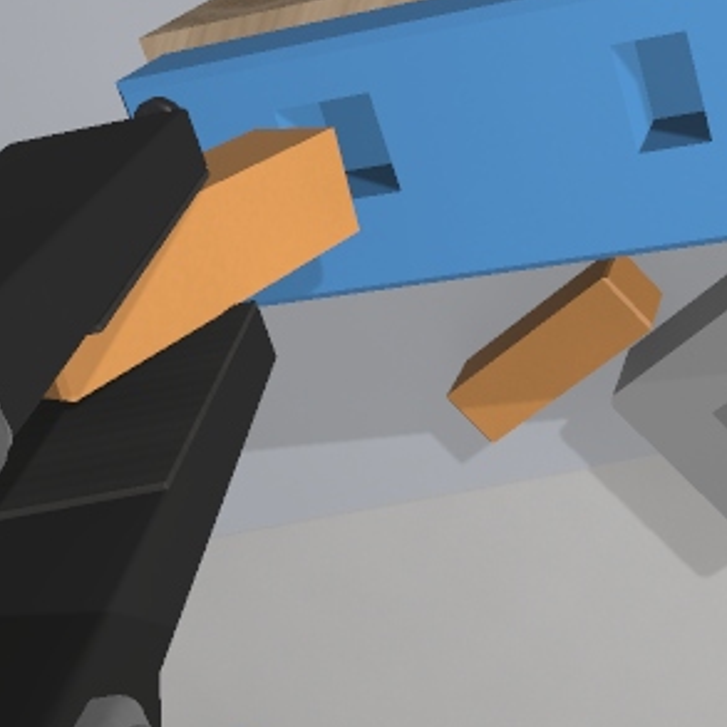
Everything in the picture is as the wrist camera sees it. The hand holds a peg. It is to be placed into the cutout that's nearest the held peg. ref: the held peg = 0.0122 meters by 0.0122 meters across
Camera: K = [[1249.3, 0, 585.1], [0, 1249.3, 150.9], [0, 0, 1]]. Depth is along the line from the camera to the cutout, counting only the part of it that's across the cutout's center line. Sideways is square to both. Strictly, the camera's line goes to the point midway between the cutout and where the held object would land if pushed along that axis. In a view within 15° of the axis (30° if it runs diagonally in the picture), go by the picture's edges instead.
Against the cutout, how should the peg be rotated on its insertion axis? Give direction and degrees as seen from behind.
Anticlockwise 3°
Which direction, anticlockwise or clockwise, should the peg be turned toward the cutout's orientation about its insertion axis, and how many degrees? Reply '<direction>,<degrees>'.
anticlockwise,3
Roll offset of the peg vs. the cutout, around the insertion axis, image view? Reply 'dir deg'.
cw 3
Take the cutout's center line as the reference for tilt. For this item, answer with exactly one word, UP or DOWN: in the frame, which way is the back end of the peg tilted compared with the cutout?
UP
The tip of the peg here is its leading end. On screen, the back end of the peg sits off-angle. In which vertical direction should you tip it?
Down
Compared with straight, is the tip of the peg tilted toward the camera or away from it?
The tip is tilted 12° toward the camera.
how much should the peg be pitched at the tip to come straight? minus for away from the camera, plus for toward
-12°
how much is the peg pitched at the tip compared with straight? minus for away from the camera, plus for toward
+12°
